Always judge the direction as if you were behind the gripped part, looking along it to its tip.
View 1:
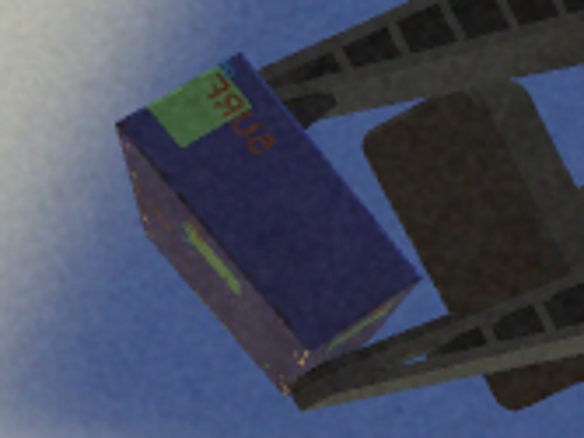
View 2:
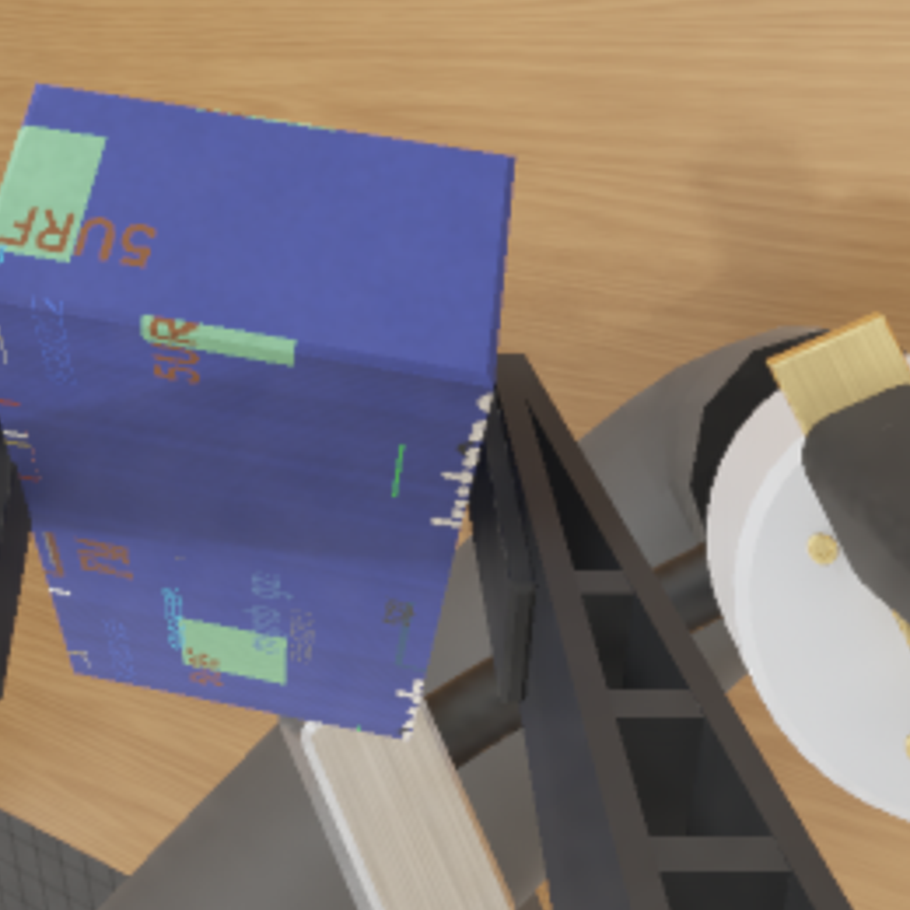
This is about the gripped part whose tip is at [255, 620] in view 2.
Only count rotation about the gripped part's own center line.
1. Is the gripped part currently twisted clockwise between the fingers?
Yes

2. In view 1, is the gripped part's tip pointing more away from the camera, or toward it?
Toward
